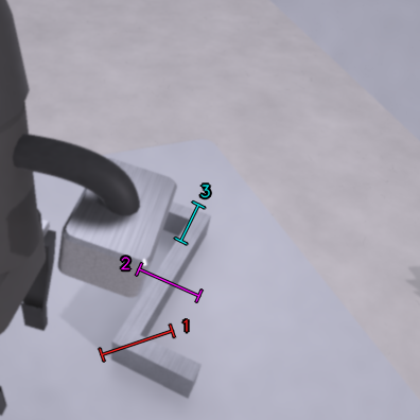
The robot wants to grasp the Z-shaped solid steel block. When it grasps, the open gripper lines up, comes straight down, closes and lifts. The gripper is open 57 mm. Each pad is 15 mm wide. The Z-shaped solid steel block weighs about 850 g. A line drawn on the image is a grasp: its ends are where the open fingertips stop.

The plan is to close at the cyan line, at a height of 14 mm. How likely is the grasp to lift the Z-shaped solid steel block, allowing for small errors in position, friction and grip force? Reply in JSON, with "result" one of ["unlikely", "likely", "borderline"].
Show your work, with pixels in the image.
Open fingertips: [180, 241] and [198, 204]
Way in: a finger hits the Z-shaped solid steel block at [189, 234].
Answer: {"result": "unlikely"}
